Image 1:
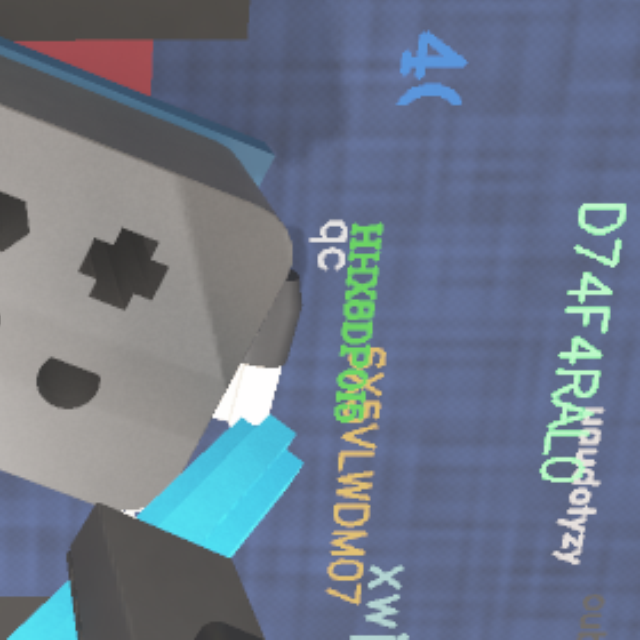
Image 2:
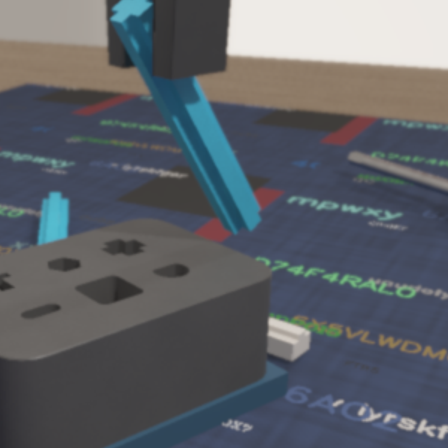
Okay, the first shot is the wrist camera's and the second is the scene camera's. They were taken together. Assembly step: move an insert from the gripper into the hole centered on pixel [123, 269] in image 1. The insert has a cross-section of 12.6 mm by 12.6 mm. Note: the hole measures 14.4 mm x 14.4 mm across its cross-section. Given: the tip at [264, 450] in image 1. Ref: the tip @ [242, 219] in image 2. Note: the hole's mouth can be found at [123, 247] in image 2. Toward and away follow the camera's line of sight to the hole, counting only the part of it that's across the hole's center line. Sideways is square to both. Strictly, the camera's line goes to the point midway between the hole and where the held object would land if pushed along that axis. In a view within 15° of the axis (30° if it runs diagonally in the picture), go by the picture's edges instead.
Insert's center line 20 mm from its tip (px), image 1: [227, 490]
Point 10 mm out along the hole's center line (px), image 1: [131, 295]
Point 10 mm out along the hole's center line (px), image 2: [123, 219]
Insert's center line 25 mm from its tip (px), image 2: [215, 167]
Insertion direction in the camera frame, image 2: [0.04, 0.94, 0.33]
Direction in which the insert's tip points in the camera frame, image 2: [0.48, 0.67, 0.57]
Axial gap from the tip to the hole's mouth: 0.76 cm
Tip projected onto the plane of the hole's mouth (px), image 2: [241, 240]
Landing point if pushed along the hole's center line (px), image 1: [254, 426]
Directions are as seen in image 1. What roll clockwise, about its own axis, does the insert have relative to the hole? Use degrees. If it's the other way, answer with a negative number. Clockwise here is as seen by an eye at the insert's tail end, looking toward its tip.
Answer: 3
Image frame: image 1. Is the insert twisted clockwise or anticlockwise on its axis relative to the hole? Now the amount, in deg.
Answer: 3° clockwise
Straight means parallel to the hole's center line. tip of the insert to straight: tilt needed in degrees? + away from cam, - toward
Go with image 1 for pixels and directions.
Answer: -23°
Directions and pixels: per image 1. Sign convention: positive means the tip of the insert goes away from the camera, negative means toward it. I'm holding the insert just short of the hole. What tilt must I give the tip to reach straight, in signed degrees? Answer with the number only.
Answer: -23
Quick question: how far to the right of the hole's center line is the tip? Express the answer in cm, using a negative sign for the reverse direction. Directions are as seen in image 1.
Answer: 1.16
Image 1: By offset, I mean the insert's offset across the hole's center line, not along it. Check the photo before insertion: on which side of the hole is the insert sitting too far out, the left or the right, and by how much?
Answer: The right, 11.6 mm
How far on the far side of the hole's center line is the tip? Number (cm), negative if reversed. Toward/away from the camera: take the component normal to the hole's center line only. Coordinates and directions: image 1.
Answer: 3.83
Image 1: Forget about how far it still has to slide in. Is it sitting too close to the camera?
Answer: No
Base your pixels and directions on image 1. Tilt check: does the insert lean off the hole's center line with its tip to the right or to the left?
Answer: Right
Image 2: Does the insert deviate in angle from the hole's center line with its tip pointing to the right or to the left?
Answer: Right
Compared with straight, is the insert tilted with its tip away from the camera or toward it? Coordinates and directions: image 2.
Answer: It's tilted with its tip away from the camera.
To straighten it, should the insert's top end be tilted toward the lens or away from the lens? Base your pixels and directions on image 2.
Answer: Away from the lens, 25 degrees.
